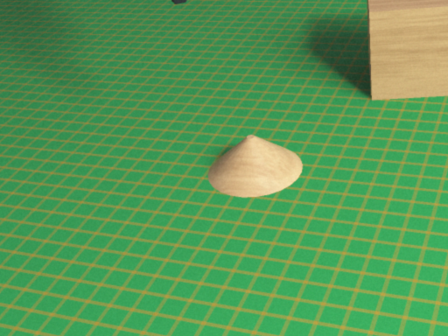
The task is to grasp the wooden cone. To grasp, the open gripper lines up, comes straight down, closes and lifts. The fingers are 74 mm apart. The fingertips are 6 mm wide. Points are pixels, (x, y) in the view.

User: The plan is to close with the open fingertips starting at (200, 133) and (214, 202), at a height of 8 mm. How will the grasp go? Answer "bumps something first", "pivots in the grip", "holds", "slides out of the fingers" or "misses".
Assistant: misses
